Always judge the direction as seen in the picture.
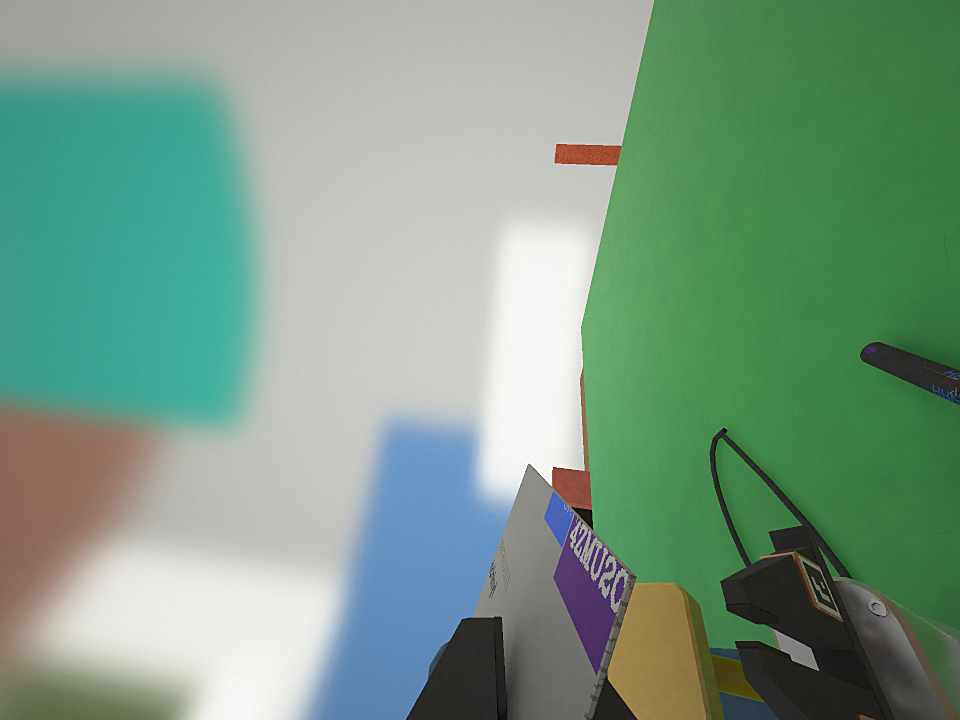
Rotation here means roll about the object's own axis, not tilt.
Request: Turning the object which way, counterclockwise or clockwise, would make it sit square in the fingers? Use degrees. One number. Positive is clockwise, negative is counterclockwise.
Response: -21

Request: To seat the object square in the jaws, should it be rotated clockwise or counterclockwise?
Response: counterclockwise
